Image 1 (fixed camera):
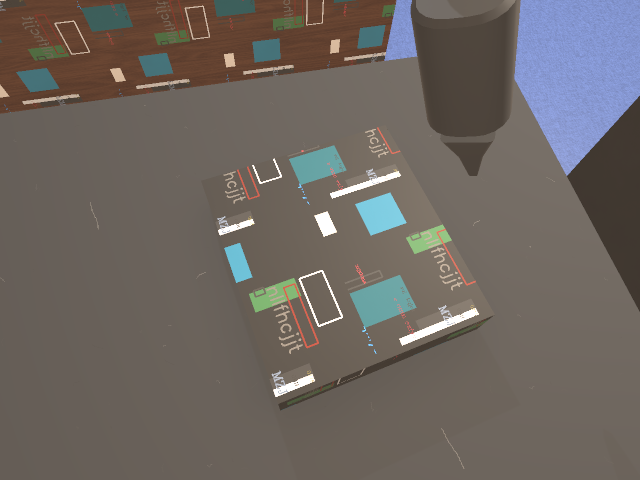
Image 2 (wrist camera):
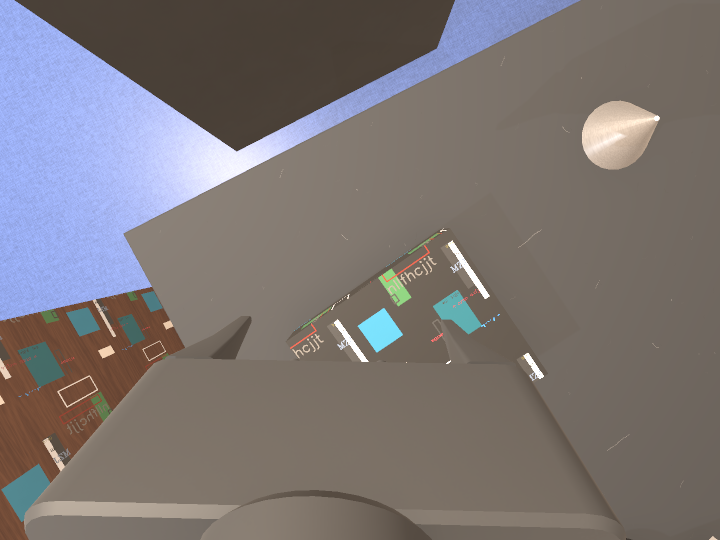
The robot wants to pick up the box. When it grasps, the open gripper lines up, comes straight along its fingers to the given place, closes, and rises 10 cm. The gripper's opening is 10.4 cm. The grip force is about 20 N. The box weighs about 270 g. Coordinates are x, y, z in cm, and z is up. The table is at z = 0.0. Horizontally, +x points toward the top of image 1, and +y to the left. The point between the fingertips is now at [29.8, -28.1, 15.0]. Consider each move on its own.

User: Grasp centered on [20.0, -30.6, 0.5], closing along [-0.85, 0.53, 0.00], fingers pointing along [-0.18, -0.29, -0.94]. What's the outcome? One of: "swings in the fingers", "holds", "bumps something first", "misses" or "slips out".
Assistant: slips out

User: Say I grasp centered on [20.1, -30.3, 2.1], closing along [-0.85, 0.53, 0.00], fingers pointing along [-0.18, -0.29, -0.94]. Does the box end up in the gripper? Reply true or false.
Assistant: false

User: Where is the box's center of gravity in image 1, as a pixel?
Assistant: [337, 254]

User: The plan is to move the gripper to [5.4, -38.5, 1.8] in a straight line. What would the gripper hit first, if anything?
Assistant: The steel cone
